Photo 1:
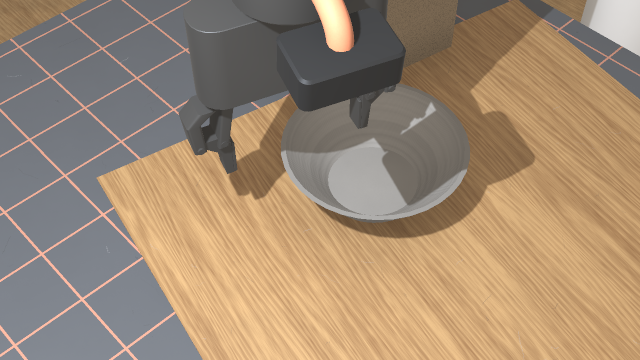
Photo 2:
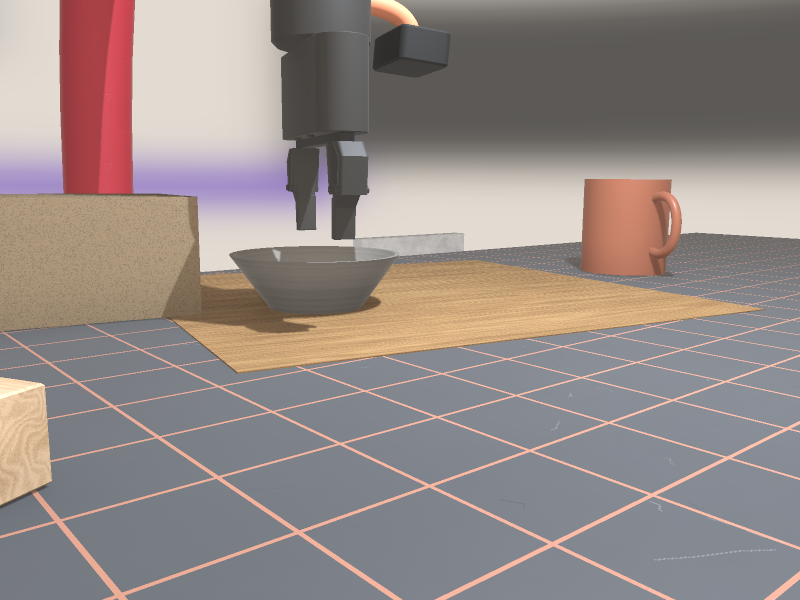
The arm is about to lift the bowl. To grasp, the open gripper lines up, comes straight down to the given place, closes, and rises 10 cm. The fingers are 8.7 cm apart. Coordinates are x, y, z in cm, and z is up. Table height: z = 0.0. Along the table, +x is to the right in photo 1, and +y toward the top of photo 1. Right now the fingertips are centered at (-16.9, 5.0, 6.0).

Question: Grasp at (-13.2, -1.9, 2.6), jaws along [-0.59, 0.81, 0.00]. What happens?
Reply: A finger hits the bowl on the way in.
